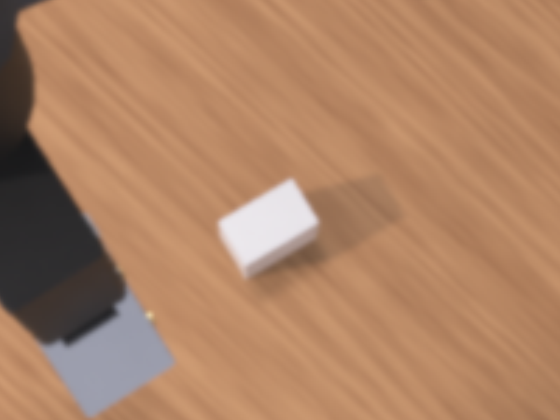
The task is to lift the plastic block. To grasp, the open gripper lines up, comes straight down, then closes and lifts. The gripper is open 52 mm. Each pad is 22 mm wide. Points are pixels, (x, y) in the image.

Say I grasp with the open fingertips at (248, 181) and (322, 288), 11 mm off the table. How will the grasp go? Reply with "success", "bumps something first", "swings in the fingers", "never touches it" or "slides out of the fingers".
success
